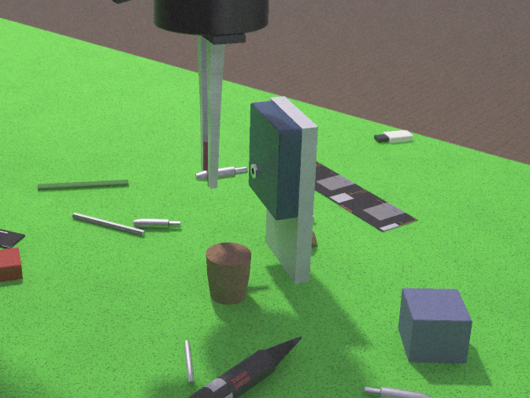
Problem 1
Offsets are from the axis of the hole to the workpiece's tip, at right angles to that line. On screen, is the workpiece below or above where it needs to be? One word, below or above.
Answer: above
